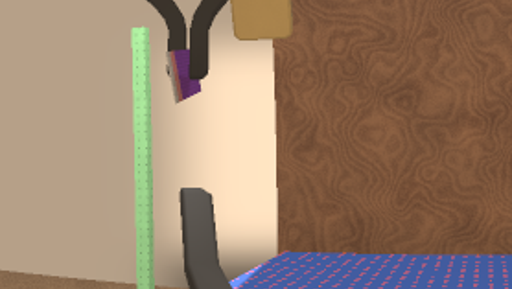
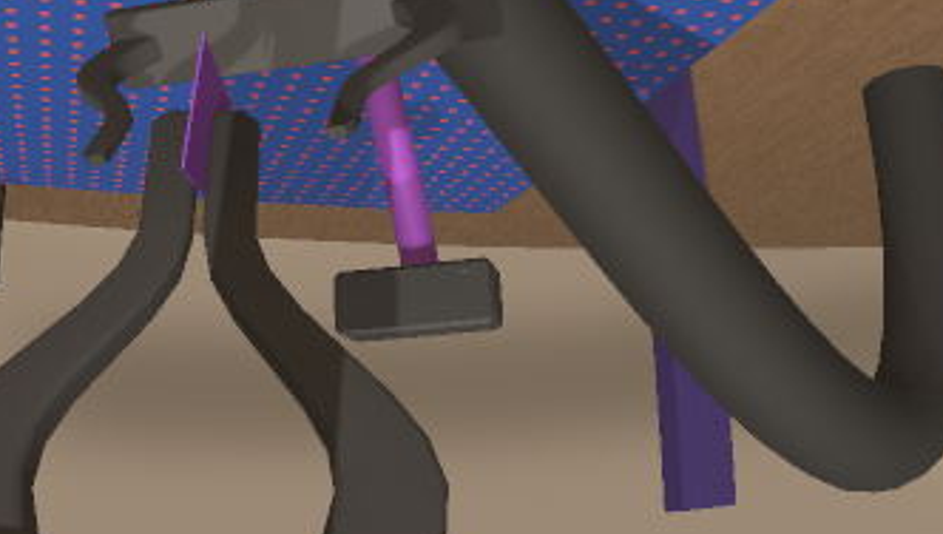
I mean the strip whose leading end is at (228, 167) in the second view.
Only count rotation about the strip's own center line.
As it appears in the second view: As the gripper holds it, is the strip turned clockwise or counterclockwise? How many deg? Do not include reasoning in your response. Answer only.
7.2 degrees clockwise
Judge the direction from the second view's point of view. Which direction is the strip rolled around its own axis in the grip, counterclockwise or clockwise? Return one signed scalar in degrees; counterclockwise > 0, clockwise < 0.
-7.2
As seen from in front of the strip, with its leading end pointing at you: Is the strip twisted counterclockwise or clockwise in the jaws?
counterclockwise
